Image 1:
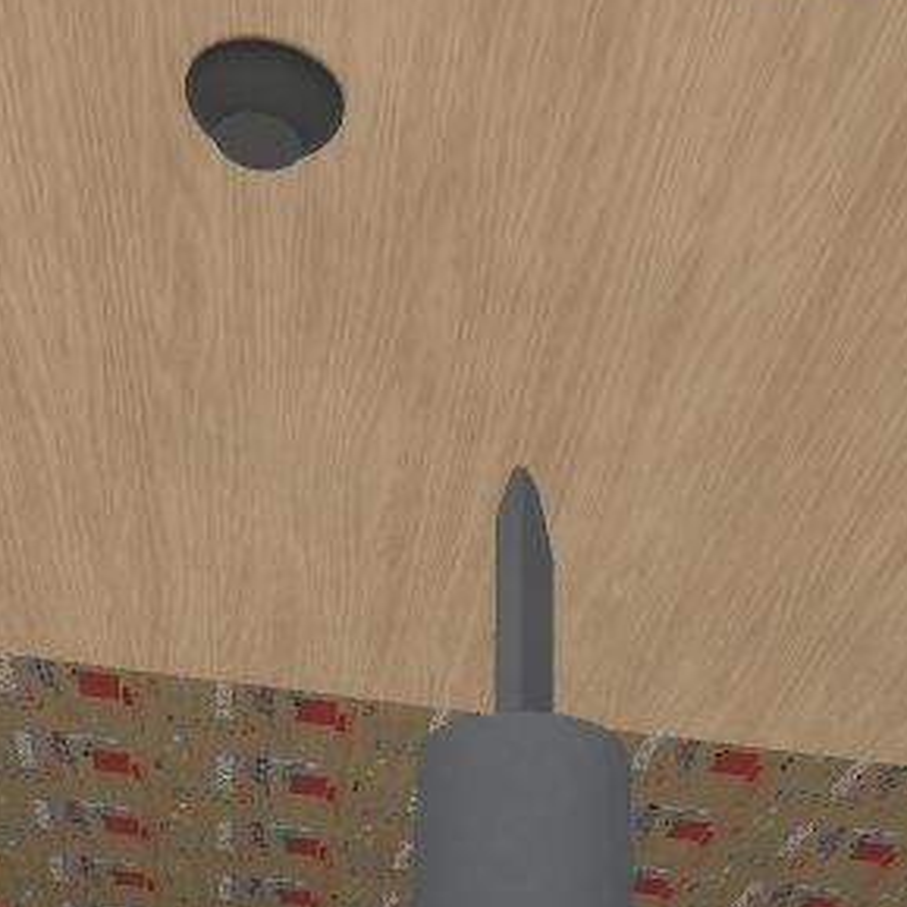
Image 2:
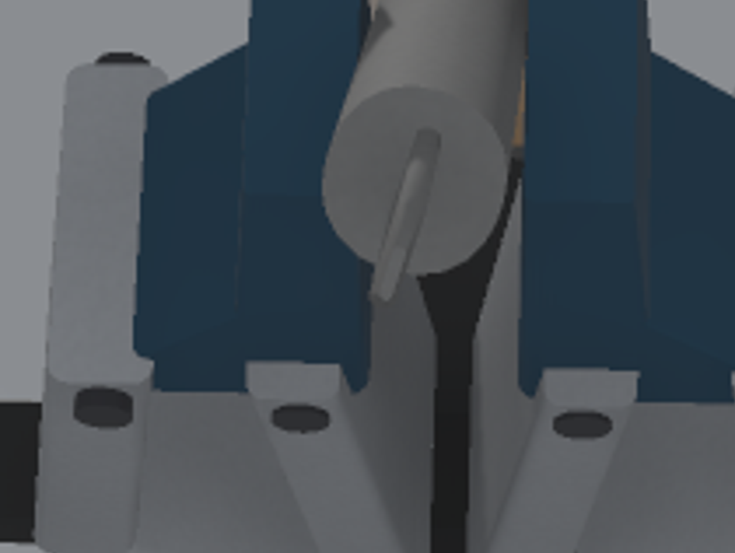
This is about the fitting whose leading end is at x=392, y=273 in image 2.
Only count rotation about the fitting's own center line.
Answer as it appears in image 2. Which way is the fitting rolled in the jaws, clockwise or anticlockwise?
clockwise
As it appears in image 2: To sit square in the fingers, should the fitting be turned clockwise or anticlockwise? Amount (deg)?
17 deg anticlockwise
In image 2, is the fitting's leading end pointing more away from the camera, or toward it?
toward
